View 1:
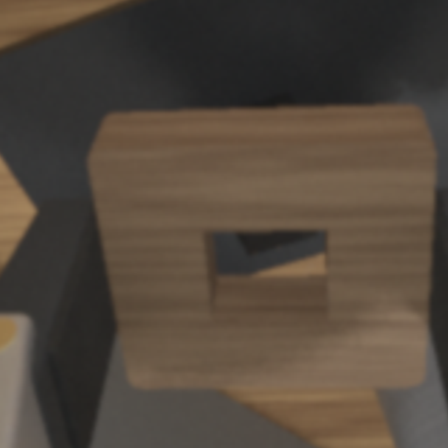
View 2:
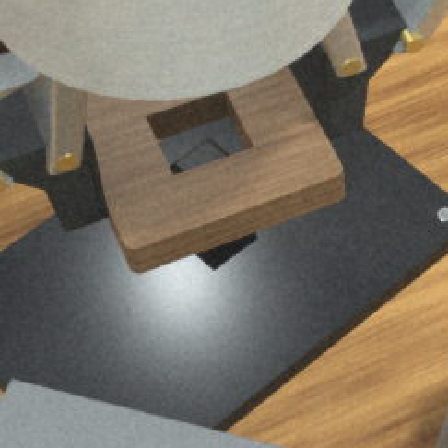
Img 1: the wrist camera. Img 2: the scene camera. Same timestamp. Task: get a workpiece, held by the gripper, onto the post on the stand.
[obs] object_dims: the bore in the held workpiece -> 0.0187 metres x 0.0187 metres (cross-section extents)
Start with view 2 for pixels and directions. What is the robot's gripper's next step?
Twist the workpiece 20° counterclockwise, as seen from its tail end. Then slide it straight on.

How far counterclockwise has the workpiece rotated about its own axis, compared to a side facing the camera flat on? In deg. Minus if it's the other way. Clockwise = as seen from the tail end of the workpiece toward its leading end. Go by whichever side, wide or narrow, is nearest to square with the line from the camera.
+12
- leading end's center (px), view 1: (268, 233)
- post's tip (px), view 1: (268, 227)
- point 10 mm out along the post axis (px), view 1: (267, 273)
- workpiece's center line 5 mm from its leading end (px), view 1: (268, 256)
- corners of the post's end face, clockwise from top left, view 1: (232, 214), (283, 199), (303, 239), (253, 253)
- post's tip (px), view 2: (204, 163)
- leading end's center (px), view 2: (204, 157)
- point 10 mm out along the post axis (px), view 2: (199, 135)
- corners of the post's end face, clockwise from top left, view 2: (175, 163), (207, 141), (233, 163), (202, 186)
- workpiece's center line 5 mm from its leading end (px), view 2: (201, 143)
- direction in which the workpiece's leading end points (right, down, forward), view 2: [-0.03, 0.68, 0.74]
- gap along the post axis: 1.7 mm
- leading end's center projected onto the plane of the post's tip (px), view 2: (204, 162)
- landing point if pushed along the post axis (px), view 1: (268, 226)
